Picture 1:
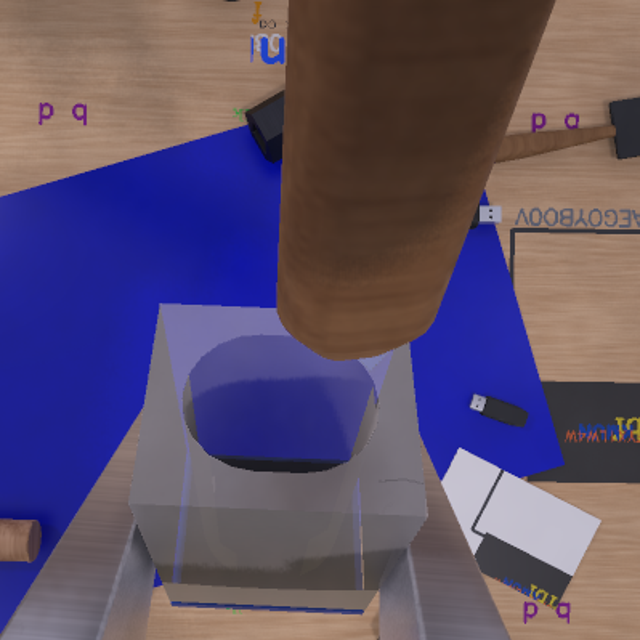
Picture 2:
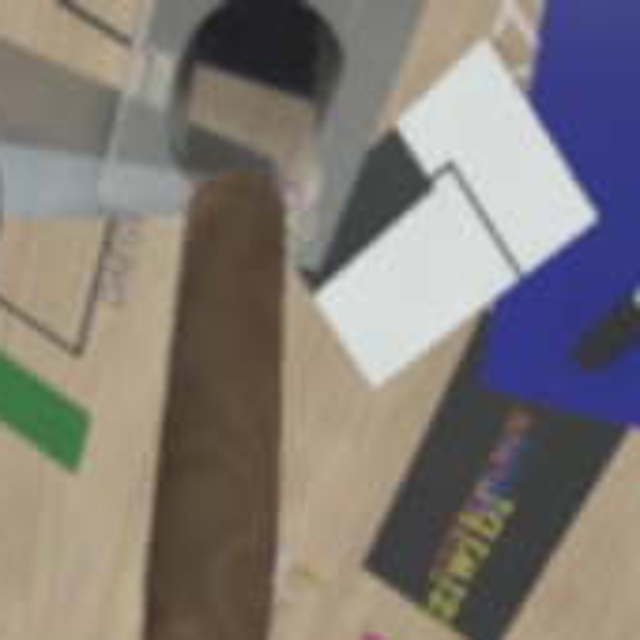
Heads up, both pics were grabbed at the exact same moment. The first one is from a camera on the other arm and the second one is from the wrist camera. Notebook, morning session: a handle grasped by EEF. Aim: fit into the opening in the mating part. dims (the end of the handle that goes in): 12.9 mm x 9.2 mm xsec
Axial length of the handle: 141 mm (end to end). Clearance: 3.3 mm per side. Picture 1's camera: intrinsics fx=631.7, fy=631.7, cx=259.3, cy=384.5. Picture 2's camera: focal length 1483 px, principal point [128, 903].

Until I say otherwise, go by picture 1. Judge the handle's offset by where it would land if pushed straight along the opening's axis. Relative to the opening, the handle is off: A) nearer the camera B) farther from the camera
B
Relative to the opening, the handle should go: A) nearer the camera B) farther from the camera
A
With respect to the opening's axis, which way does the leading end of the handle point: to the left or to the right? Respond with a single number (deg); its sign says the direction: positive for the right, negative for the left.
1
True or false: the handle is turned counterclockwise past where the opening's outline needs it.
True
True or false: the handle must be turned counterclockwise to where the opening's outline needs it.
False
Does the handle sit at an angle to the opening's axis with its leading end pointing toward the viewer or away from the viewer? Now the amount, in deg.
0°
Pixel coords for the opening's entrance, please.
[280, 399]
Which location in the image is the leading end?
[350, 332]
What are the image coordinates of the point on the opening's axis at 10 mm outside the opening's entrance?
[285, 339]
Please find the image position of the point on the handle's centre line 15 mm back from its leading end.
[378, 193]
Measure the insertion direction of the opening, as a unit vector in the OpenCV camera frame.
[-0.02, 0.53, 0.85]
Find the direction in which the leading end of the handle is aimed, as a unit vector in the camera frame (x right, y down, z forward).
[0.00, 0.54, 0.84]
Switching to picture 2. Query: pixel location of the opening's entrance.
[254, 105]
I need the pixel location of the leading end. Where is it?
[234, 218]
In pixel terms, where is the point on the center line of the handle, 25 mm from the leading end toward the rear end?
[223, 368]
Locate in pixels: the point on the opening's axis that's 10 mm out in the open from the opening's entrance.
[251, 155]
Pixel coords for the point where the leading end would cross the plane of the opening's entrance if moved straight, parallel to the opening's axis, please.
[239, 161]
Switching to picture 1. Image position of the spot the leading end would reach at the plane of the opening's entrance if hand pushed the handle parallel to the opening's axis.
[335, 398]
